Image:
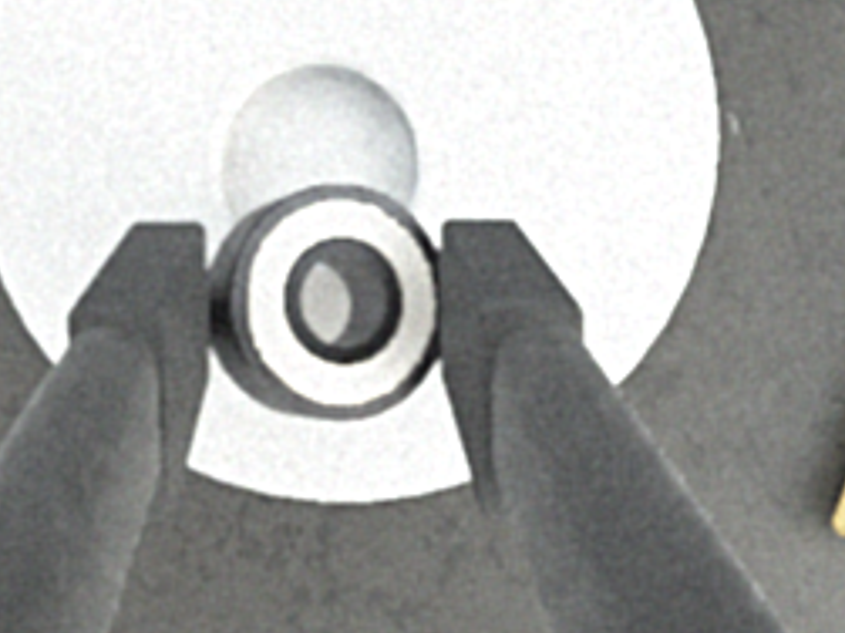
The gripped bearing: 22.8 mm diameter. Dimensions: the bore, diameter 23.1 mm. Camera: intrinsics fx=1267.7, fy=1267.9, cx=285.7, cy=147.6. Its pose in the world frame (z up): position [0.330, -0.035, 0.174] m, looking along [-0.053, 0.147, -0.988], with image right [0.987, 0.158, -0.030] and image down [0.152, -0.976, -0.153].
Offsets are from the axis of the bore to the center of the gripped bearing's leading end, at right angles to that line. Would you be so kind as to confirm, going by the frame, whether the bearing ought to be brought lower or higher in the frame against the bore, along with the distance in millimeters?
Higher, 16.6 mm

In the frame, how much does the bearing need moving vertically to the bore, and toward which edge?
16.6 mm, toward the top edge

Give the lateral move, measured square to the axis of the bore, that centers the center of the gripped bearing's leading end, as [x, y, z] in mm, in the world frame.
[-1.8, 16.5, 0.0]

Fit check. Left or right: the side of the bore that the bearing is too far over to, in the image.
Left

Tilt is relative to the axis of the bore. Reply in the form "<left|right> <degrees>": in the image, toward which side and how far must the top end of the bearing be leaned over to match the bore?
left 20

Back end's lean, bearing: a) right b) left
a

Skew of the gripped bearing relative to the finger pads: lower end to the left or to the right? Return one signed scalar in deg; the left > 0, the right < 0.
+20

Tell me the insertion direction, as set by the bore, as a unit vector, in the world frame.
[0.00, 0.00, -1.00]

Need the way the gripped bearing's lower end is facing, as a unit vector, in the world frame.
[-0.34, -0.07, -0.94]

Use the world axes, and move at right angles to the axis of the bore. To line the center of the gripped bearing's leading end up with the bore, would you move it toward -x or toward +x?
-x

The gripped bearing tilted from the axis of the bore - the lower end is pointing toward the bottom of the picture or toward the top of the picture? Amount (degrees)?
1° down

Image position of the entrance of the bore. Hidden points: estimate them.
(318, 160)

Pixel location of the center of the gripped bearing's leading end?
(310, 305)

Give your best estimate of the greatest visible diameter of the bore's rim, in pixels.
203

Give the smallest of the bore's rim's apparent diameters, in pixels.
199

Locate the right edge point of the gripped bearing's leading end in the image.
(412, 306)

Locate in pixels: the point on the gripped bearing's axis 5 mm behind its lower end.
(327, 302)

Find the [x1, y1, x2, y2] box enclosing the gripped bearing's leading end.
[203, 194, 411, 417]

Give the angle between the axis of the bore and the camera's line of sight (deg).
8

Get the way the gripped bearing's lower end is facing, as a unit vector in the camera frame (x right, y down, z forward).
[-0.32, 0.16, 0.93]

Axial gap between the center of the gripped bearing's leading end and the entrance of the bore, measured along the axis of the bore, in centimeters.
Hard to tell from nearly end-on: roughly 0.90 to 2.50 cm. A side view would help.

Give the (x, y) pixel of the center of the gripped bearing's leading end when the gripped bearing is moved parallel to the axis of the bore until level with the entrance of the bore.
(311, 308)

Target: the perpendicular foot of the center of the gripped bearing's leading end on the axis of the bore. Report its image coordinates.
(318, 144)
